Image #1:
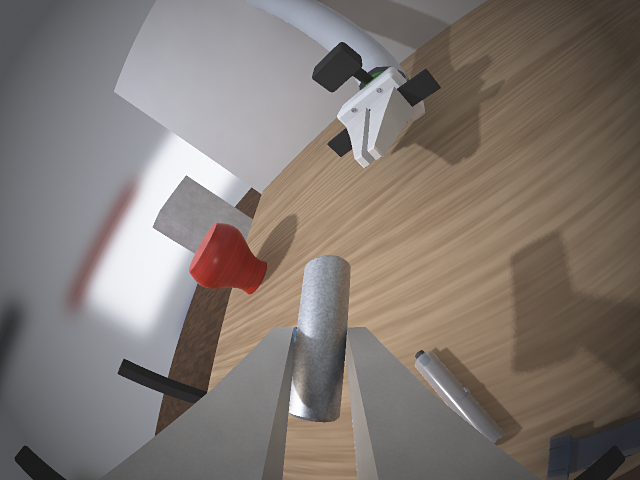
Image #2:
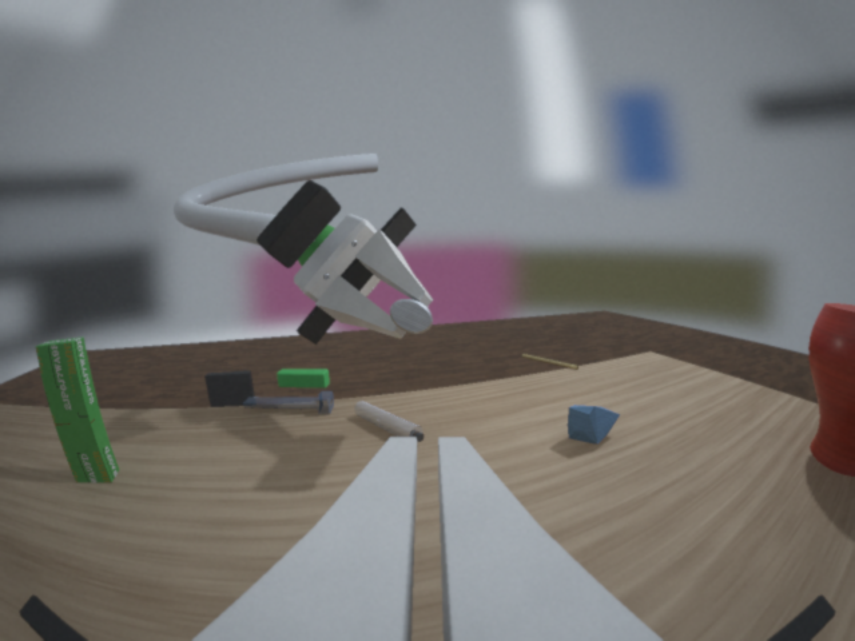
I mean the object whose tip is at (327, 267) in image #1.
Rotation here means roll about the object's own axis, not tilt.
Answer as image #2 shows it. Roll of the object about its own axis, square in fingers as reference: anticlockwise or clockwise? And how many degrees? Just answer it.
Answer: anticlockwise, 15°
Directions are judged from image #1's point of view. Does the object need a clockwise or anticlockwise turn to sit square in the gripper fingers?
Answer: anticlockwise
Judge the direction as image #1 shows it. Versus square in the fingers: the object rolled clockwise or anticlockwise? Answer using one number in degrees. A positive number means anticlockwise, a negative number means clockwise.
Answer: -15
